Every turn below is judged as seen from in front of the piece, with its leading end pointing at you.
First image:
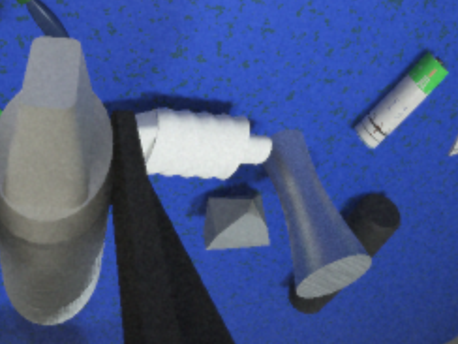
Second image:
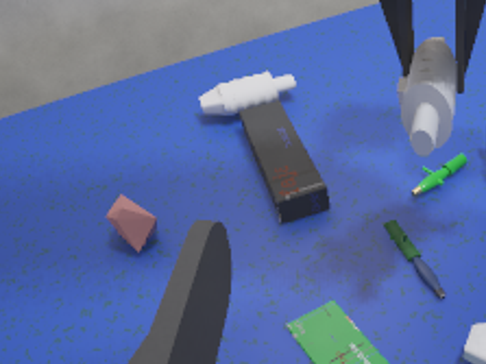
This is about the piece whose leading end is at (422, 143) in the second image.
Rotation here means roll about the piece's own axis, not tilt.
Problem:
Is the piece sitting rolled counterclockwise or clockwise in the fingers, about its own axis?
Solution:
counterclockwise
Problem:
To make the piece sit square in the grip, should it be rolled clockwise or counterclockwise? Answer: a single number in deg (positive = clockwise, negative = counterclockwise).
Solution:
6
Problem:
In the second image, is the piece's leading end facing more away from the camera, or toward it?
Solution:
toward
